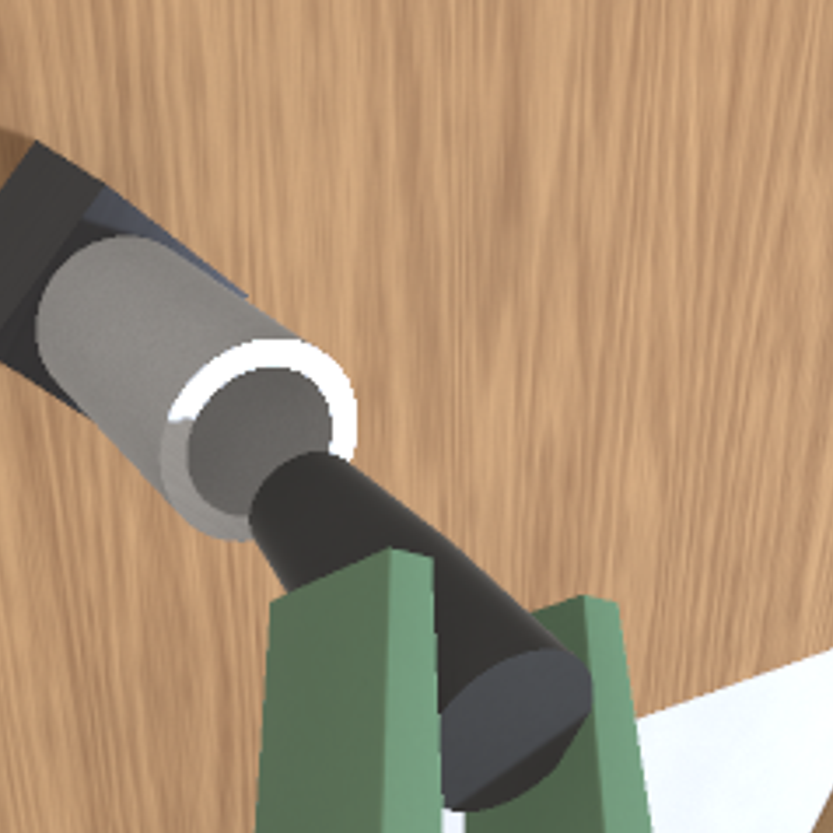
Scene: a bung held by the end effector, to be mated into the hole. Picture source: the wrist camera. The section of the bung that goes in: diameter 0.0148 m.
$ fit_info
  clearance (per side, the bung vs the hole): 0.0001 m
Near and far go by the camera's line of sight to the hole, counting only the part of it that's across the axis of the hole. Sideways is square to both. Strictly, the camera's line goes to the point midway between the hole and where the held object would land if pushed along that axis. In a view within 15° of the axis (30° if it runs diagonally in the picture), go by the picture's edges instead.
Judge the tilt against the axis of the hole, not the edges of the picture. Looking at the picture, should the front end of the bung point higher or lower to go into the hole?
lower
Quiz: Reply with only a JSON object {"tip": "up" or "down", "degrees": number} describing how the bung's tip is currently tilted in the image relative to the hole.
{"tip": "up", "degrees": 4}
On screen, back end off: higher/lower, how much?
Lower, 4°
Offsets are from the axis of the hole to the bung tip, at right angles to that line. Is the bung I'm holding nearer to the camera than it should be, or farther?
It's farther than it should be.
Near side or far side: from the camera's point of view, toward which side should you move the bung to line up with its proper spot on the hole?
Near side
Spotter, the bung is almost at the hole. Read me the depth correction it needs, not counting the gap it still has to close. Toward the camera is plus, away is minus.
+8 mm
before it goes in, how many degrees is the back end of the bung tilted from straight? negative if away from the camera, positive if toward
-6°
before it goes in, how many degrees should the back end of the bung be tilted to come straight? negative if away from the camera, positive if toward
+6°
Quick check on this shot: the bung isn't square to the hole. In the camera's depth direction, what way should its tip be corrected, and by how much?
Away from the camera, 6°
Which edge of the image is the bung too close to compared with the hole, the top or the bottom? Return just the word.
bottom
